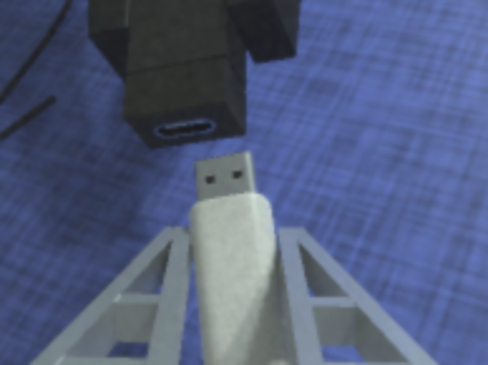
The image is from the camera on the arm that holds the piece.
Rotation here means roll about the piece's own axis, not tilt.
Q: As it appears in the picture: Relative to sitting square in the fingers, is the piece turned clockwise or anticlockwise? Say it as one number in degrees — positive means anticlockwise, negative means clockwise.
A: 11

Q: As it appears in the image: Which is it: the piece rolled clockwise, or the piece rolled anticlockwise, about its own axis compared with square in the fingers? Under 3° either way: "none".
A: Anticlockwise

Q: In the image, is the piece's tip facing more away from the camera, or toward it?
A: Away

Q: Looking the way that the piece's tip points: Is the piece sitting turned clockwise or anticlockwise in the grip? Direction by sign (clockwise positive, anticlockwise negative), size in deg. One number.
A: -11

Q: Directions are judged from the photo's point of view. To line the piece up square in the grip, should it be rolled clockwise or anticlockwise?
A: Clockwise
